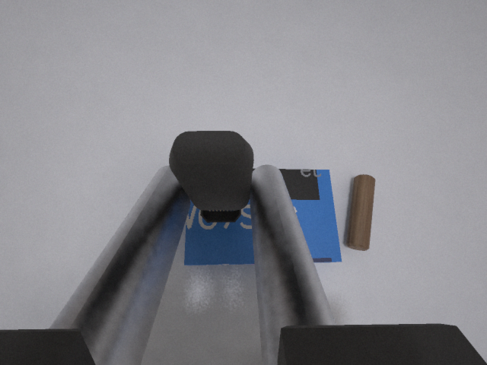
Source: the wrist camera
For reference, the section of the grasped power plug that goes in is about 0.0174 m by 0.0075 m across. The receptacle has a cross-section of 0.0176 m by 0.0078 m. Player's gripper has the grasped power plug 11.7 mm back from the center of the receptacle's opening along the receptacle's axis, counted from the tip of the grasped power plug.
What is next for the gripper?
Tilt the grasped power plug's back end 5° right, pivoting on its leading end. Shift the grasped power plug 2.0 mm down in the image. Then guide it straight in.
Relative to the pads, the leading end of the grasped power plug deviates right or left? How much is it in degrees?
0°
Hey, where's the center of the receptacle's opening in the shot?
(220, 212)
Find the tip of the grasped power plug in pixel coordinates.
(222, 202)
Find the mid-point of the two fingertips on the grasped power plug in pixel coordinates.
(219, 189)
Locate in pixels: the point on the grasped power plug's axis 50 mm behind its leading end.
(209, 148)
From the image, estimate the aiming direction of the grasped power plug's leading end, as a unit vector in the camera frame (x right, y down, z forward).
[-0.01, 0.32, 0.95]
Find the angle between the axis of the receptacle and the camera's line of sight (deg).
12°
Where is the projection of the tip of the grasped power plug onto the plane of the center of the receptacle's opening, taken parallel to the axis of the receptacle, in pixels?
(221, 208)
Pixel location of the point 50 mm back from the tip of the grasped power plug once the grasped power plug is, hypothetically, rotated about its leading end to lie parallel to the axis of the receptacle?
(227, 151)
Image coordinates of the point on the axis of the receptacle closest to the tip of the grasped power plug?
(221, 206)
